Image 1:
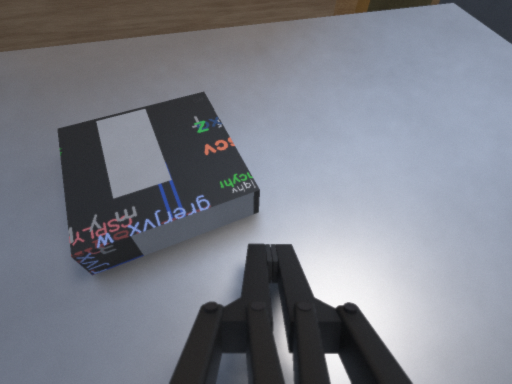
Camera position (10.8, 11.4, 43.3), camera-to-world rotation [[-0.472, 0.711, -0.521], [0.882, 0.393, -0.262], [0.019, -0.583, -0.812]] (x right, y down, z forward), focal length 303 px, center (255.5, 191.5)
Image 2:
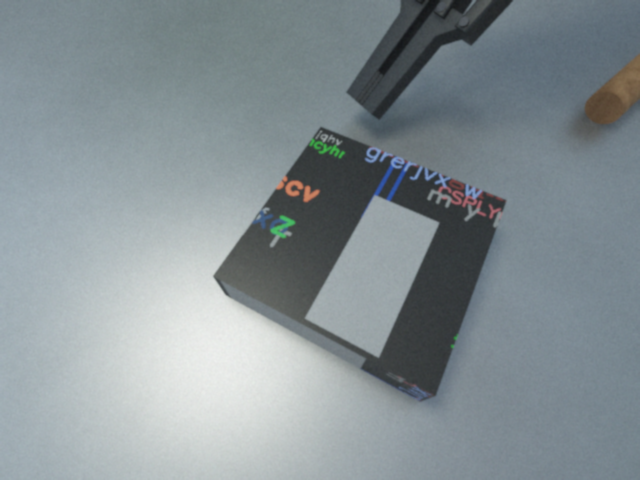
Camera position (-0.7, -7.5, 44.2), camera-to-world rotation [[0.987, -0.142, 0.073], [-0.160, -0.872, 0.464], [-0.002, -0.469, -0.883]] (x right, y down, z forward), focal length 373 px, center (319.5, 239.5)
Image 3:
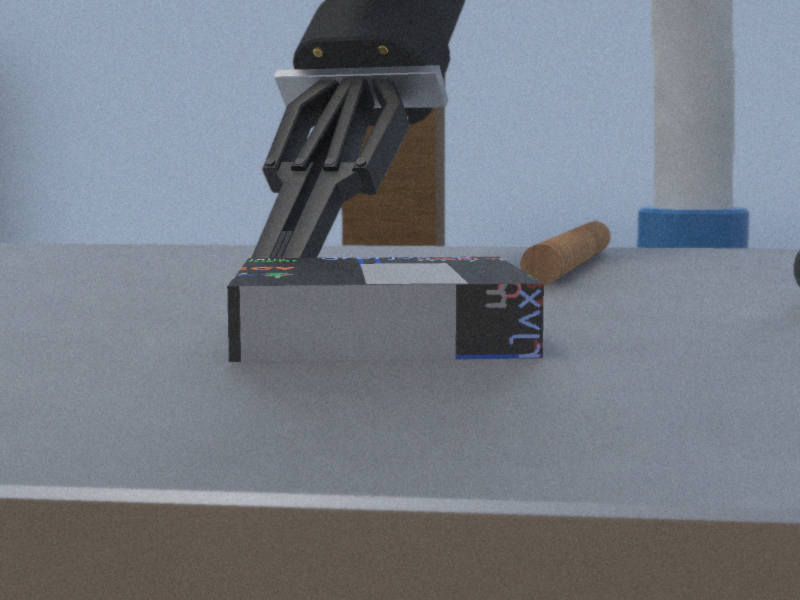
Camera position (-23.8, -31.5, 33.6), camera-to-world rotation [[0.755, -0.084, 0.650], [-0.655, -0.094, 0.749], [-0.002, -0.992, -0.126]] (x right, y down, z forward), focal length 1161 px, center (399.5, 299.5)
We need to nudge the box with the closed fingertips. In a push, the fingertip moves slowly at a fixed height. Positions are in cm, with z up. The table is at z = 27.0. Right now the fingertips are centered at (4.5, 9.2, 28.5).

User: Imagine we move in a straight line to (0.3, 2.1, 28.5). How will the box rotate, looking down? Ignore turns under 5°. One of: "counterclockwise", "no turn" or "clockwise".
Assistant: counterclockwise

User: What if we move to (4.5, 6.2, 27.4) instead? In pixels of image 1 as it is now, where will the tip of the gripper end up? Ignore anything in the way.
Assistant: (222, 239)
